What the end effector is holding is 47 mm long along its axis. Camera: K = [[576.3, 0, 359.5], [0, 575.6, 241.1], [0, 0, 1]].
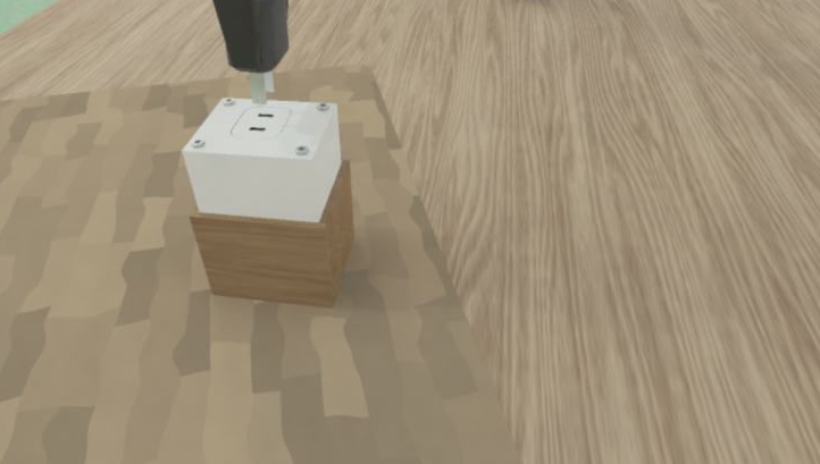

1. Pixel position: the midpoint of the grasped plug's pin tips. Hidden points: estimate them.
(264, 97)
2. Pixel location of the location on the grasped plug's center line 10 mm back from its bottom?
(261, 76)
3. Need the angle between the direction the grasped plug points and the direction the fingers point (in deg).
0
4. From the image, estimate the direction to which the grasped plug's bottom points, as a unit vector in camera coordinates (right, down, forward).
[-0.01, 0.75, 0.66]
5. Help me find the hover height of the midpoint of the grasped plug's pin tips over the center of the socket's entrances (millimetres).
11.6
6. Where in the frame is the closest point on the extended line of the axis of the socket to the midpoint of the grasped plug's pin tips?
(257, 99)
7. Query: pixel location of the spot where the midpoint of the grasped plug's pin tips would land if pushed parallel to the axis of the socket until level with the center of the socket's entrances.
(267, 120)
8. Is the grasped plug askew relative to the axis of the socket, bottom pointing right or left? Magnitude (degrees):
3 degrees left
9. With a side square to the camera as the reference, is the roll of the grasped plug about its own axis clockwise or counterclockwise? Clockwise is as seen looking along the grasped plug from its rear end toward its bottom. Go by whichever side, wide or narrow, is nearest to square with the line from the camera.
clockwise
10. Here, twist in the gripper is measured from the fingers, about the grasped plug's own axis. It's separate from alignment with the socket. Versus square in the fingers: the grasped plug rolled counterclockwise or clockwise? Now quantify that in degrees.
0 degrees
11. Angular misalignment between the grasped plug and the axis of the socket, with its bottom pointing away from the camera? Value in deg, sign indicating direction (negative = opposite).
1
